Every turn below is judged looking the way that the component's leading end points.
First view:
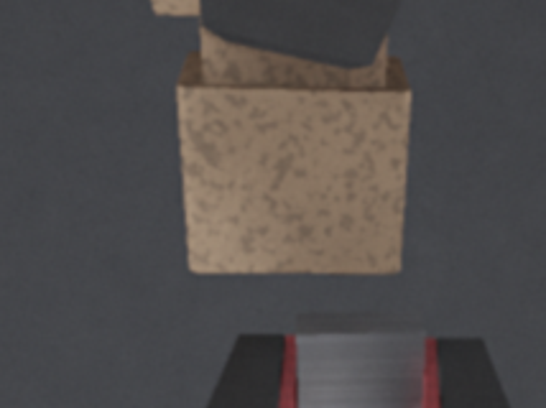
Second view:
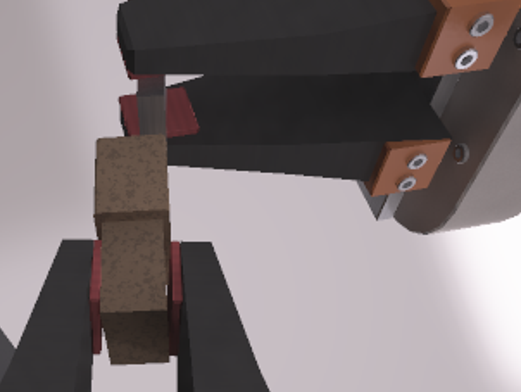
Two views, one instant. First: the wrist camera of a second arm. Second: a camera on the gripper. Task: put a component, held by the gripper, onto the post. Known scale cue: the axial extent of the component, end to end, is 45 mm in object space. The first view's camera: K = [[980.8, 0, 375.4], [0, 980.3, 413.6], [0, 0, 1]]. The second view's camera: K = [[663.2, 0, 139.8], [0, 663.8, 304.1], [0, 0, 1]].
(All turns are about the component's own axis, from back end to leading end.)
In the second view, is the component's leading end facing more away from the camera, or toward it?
away
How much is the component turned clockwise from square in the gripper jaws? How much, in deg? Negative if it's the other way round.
-5
